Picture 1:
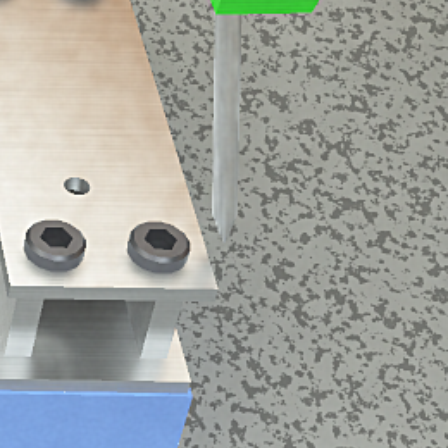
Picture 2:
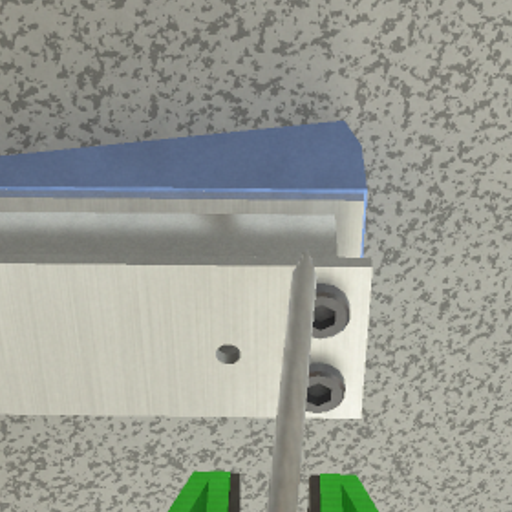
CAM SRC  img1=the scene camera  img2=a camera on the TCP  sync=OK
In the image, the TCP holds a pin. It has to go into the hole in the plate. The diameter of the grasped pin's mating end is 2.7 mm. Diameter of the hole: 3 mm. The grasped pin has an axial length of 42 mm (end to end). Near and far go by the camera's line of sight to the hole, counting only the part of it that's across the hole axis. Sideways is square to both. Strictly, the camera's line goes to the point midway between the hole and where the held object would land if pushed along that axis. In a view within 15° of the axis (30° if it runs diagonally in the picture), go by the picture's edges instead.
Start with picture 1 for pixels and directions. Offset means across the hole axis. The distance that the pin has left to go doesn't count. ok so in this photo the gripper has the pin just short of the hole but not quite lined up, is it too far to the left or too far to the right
too far to the right
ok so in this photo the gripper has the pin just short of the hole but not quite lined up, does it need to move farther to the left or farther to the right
farther to the left
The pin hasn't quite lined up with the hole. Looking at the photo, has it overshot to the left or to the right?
It has overshot to the right.
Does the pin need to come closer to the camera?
No.
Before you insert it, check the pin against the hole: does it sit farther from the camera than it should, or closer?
Closer
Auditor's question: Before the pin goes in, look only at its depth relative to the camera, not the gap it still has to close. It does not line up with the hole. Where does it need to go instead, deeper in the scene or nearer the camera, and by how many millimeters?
Deeper in the scene, 3.2 mm
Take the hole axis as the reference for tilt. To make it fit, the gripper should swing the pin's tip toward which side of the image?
Left
